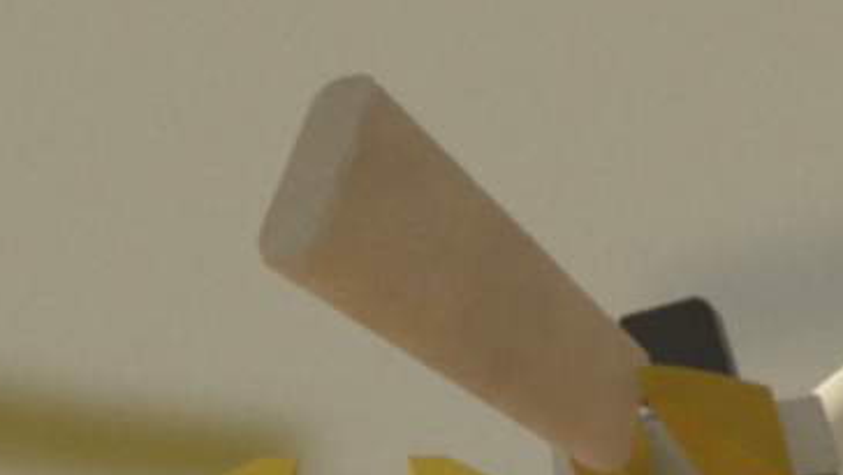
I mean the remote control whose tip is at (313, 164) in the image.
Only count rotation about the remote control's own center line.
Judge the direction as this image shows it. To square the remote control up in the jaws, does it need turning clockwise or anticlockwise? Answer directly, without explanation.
Anticlockwise
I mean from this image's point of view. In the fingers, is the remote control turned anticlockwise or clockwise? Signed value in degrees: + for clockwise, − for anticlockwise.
23
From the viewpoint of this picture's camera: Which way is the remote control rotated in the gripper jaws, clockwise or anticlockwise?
Clockwise
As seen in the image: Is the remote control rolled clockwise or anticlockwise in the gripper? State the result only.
Clockwise
